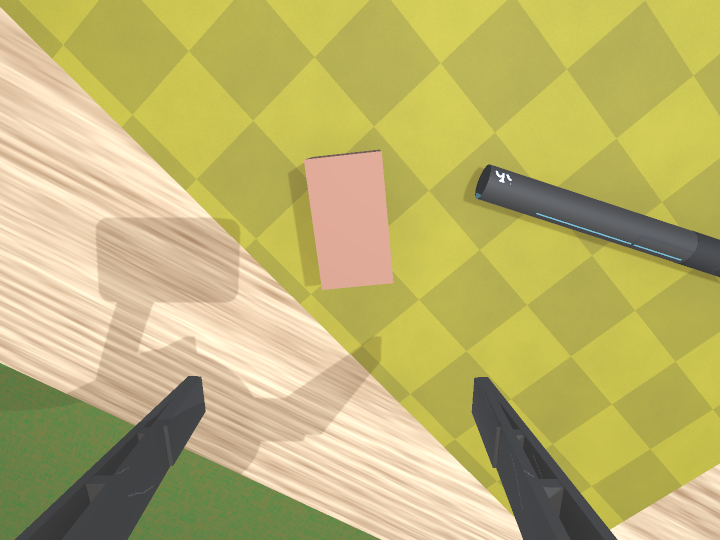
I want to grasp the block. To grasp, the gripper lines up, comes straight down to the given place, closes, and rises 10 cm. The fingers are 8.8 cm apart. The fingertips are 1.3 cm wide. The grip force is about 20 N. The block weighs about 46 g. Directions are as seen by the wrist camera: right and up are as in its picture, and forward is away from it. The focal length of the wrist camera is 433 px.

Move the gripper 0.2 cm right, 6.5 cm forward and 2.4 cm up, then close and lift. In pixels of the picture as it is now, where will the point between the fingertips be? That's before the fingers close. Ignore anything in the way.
(348, 305)

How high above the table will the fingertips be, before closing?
1.5 cm

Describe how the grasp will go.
The fingers miss it, and close on air.
